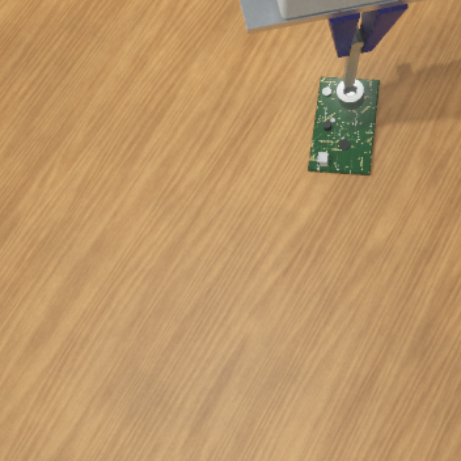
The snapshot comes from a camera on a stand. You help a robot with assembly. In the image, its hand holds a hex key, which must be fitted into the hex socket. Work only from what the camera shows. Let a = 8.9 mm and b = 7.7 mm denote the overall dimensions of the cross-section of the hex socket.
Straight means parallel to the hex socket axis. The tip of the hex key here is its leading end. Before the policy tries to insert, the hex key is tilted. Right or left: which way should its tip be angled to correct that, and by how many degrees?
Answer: Right, 9 degrees
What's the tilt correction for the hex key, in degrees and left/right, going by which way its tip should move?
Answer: 9° right
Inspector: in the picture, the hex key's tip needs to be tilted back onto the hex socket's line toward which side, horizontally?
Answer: Right
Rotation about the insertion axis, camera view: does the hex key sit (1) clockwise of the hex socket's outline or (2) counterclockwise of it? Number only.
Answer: 2
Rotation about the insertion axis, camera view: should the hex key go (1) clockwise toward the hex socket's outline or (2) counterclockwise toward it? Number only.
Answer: 1
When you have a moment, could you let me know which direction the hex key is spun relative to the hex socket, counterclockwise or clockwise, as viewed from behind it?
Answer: Counterclockwise
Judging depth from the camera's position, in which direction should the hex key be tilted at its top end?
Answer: Away from the camera's position
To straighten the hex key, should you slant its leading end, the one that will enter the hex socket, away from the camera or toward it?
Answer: toward
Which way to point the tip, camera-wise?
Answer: Toward the camera.
